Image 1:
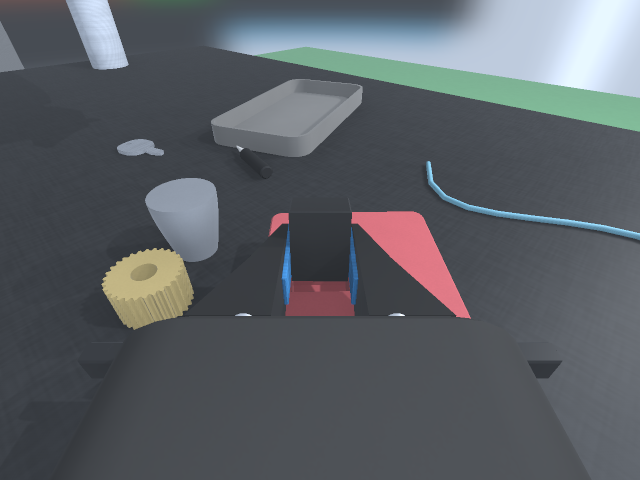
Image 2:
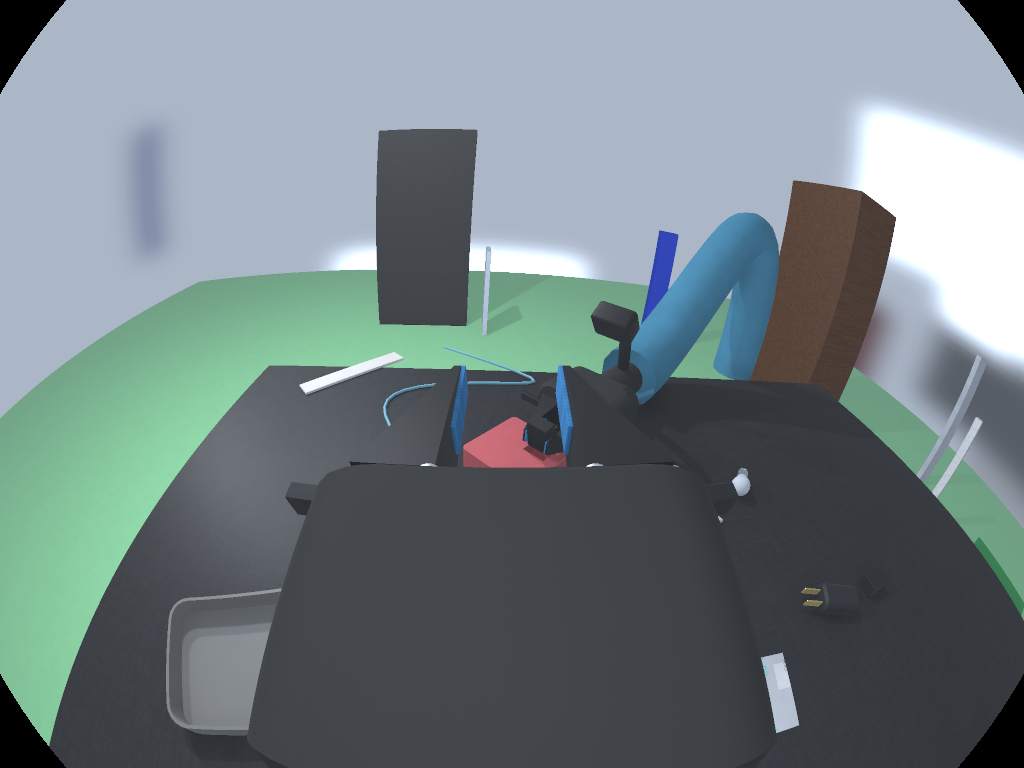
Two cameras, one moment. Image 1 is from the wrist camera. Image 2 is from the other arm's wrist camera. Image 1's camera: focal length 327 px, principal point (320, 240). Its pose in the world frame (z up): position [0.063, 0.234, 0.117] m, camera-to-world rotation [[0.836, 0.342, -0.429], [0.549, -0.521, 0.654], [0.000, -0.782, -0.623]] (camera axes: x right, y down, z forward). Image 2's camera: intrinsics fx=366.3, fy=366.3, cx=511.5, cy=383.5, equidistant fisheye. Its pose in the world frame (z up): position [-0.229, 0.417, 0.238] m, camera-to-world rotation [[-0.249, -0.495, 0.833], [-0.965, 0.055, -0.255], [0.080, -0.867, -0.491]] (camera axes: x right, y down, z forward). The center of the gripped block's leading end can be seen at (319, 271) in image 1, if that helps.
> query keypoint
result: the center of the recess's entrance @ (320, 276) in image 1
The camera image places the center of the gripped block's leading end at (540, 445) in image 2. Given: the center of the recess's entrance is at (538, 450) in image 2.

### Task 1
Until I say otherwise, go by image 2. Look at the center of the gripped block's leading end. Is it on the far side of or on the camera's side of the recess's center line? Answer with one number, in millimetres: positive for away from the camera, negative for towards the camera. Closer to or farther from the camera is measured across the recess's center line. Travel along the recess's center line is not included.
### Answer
2.0
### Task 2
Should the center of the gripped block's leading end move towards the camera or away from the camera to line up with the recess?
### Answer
Towards
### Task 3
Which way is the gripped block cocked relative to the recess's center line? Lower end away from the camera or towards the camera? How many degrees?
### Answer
8.2 degrees away
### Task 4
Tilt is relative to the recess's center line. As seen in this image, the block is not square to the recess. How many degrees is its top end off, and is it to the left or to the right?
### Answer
5.6 degrees, to the left
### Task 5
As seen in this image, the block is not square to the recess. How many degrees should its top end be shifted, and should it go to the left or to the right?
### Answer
5.6 degrees, to the right
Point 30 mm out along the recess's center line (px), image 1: (320, 214)
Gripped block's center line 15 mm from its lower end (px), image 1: (320, 237)
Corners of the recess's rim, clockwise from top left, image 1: (292, 264), (346, 263), (350, 289), (291, 290)
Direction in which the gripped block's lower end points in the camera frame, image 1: [0.00, 0.88, 0.48]
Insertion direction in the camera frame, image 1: [0.00, 0.78, 0.62]
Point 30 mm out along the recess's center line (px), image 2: (542, 424)
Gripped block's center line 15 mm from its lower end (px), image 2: (541, 434)
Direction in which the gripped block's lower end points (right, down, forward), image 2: [0.04, 0.80, 0.60]
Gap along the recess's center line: 5.0 mm
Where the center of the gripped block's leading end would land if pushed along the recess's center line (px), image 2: (540, 449)
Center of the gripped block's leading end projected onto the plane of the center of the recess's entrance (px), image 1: (319, 280)
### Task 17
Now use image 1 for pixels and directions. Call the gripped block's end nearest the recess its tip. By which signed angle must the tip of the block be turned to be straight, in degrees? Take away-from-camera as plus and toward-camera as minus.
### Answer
+10.0°
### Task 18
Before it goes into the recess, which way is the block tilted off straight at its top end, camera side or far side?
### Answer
Far side
